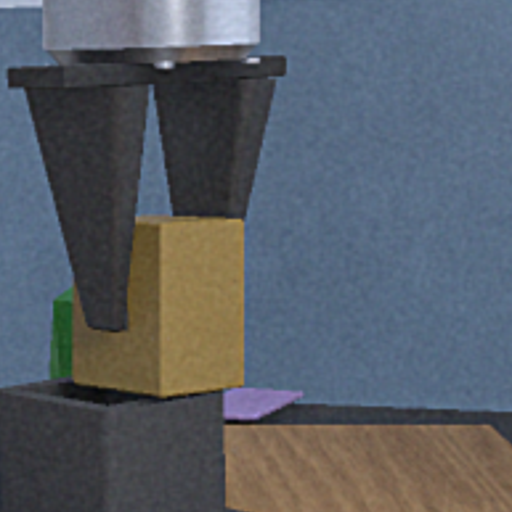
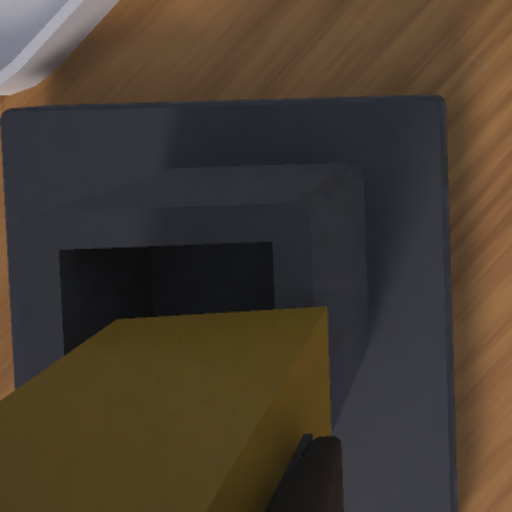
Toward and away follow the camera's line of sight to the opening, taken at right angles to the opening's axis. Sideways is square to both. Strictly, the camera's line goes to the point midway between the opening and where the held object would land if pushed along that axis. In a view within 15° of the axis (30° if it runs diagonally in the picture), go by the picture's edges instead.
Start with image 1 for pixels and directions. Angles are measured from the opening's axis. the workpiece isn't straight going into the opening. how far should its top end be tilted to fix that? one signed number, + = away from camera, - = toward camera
-3°
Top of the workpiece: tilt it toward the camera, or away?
Toward
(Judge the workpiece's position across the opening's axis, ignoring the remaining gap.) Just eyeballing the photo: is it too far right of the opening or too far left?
It's too far right.
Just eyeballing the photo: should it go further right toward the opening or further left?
It should go further left.
